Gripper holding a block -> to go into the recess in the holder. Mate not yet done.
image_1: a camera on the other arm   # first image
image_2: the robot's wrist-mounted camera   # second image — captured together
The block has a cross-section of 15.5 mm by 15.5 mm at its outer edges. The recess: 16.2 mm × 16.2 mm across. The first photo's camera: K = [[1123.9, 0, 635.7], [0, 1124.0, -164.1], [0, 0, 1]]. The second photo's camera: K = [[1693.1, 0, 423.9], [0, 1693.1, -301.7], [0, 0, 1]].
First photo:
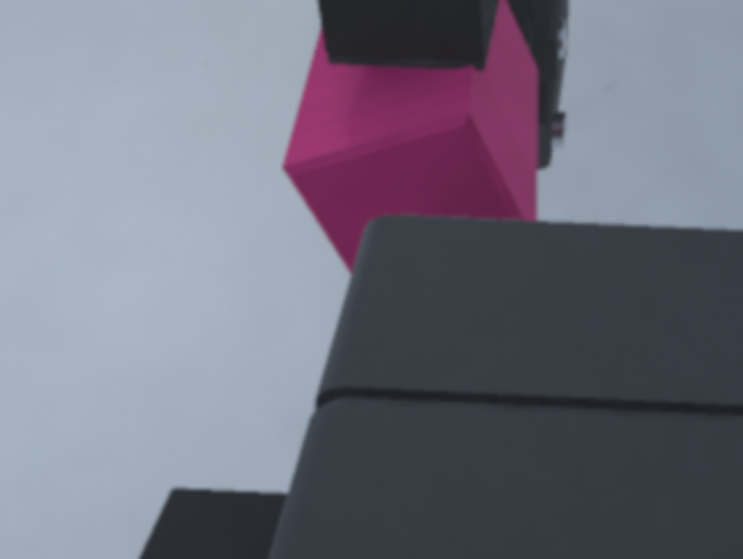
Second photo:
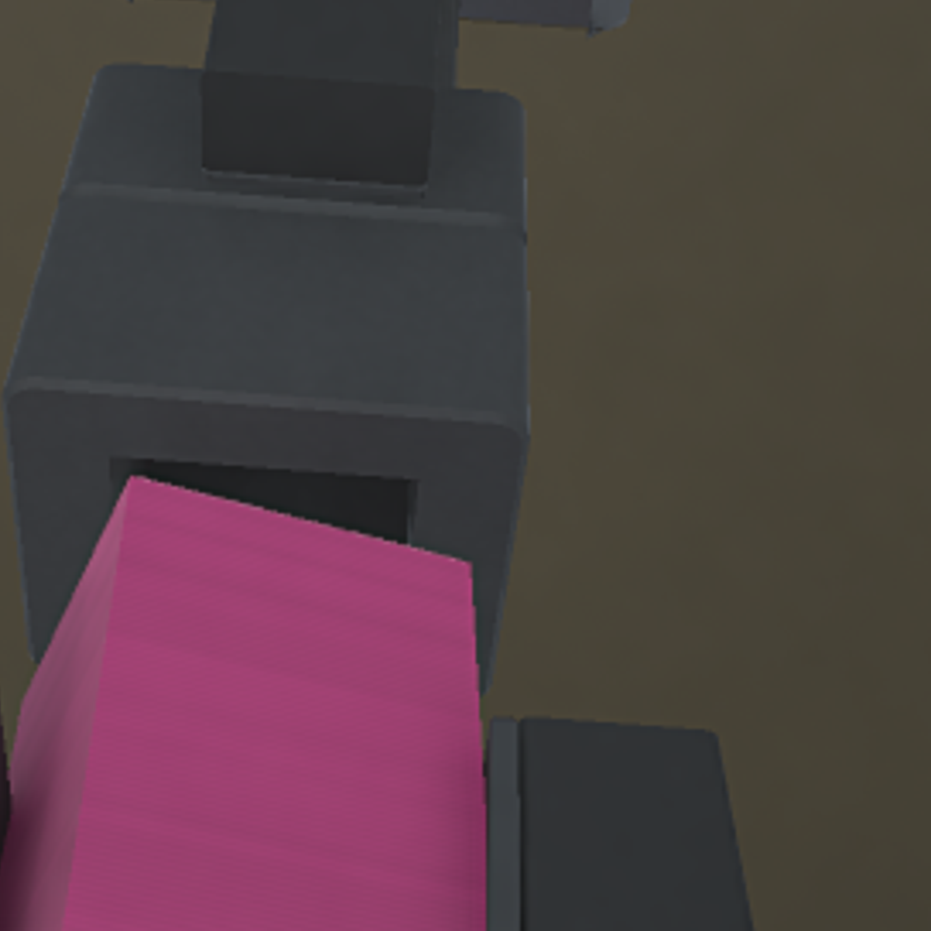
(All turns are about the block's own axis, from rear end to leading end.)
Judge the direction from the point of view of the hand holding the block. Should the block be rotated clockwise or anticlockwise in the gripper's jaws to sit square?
Anticlockwise
